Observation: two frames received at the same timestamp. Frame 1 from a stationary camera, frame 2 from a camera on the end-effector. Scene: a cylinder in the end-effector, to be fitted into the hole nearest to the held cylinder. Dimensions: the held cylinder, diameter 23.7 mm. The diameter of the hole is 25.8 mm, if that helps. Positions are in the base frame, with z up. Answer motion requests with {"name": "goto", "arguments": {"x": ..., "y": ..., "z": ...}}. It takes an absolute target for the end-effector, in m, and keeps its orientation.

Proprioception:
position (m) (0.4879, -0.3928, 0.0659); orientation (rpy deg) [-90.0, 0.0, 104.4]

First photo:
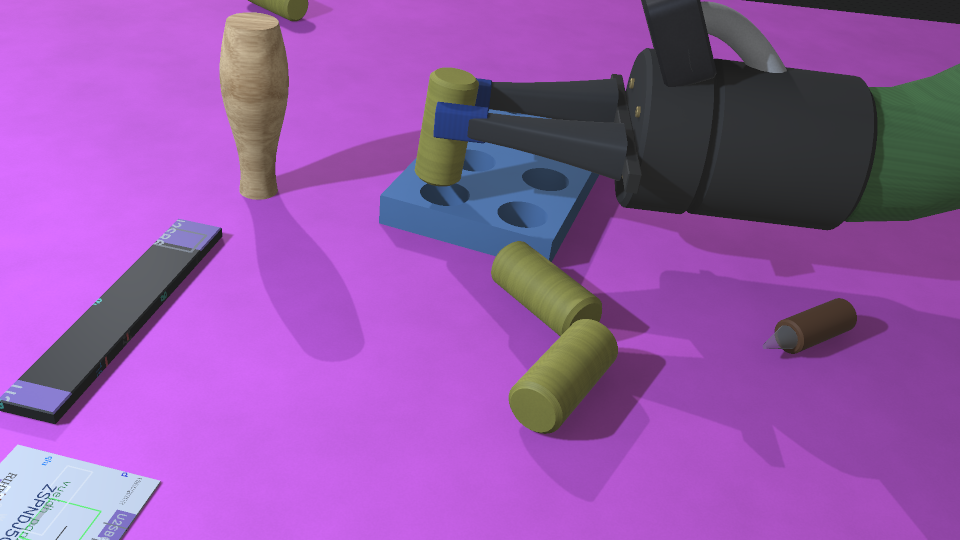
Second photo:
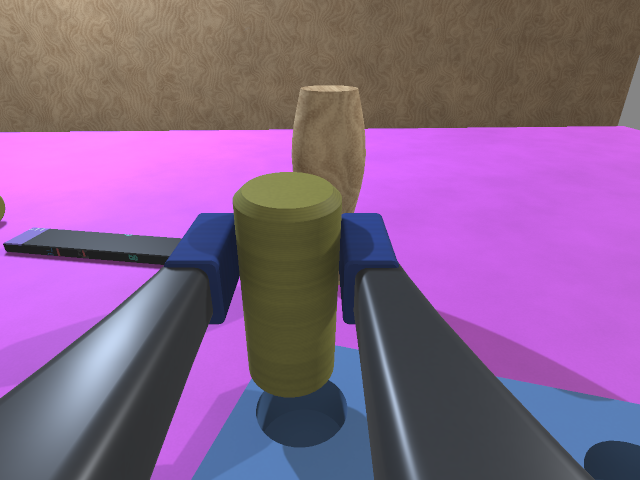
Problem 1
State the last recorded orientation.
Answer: [-90.0, 0.0, 104.4]
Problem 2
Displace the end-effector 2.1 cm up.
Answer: {"name": "goto", "arguments": {"x": 0.4879, "y": -0.3928, "z": 0.0869}}
